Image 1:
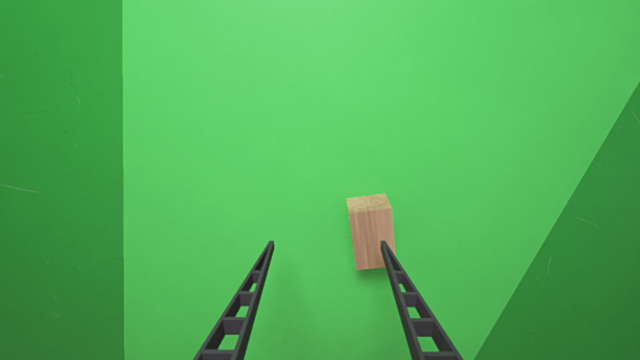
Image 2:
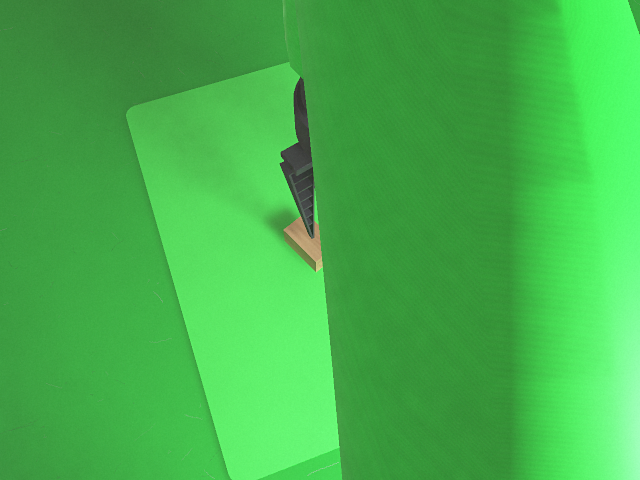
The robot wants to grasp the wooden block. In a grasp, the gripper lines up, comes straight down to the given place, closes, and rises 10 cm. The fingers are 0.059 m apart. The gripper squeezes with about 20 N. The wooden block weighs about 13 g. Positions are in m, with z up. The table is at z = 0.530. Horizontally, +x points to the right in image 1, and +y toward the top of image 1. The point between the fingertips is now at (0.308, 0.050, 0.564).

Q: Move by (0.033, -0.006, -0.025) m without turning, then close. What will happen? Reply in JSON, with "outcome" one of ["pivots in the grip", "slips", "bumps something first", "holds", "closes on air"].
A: {"outcome": "holds"}

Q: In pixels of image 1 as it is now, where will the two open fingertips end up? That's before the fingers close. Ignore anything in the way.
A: (332, 230) and (425, 230)
